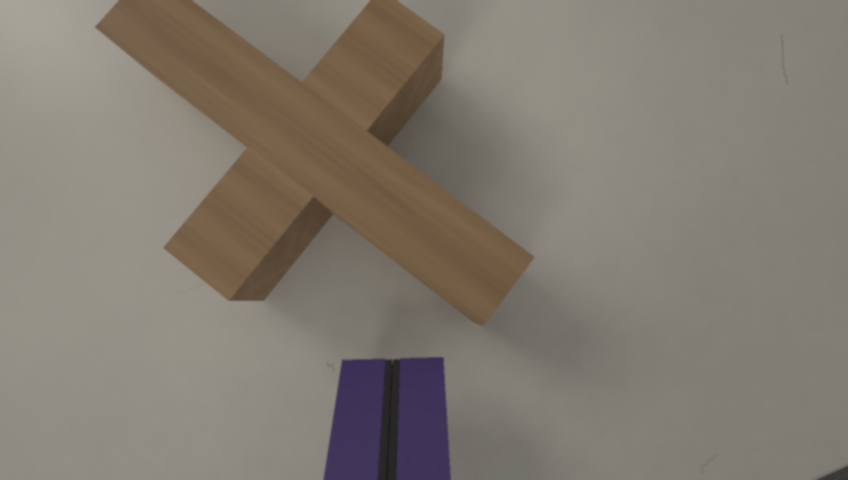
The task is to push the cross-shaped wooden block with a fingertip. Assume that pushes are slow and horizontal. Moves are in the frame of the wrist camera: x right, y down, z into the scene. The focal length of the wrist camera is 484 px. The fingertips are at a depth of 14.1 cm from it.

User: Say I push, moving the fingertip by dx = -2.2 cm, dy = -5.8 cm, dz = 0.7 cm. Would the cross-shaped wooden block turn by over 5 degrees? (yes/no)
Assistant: no

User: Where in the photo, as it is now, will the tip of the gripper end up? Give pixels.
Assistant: (322, 180)
